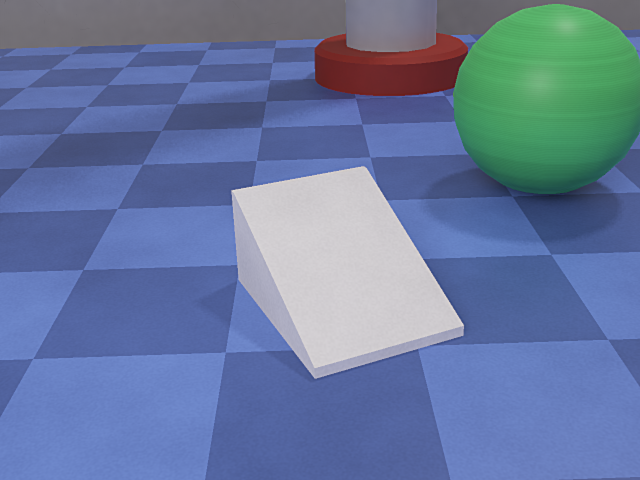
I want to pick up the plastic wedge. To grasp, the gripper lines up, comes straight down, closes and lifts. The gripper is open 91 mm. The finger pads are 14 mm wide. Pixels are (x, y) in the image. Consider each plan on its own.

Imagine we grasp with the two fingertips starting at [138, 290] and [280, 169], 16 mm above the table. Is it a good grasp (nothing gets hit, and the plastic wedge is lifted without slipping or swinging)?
No.

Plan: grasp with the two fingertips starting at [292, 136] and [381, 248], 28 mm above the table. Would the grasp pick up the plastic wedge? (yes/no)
no

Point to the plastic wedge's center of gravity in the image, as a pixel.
[330, 262]
